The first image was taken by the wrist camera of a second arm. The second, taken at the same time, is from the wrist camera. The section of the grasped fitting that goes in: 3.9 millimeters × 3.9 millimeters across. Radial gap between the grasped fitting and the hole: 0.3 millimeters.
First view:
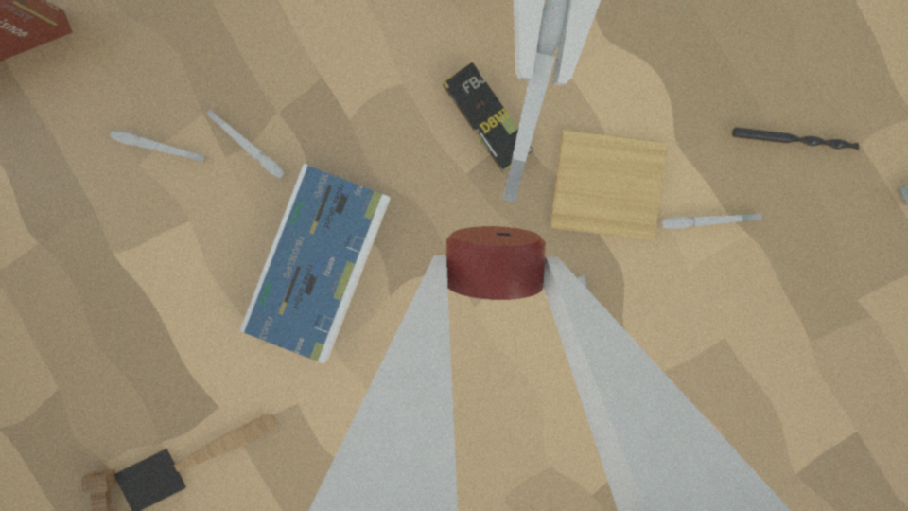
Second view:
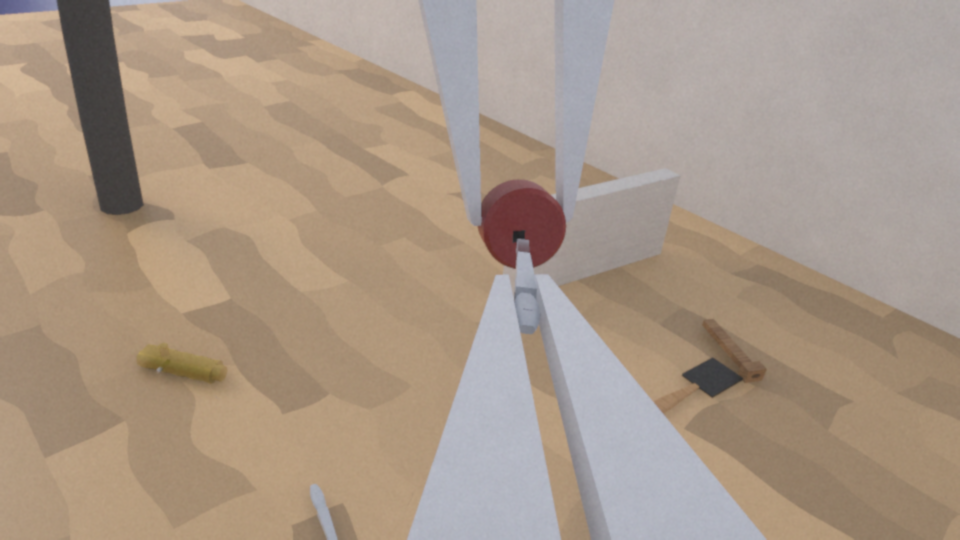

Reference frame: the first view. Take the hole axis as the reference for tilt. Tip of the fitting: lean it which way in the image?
Right
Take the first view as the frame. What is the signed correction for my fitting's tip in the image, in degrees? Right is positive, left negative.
11°
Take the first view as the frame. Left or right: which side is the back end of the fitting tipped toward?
Right
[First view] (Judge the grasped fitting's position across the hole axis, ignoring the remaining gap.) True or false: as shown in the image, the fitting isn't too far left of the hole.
True
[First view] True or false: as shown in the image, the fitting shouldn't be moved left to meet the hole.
False
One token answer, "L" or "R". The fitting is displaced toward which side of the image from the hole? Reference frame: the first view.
R
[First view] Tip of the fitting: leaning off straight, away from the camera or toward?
Toward
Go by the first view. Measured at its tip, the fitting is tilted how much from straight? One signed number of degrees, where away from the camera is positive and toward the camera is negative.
-4°
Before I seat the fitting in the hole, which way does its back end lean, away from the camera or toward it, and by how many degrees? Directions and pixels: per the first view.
Away from the camera, by 4 degrees.
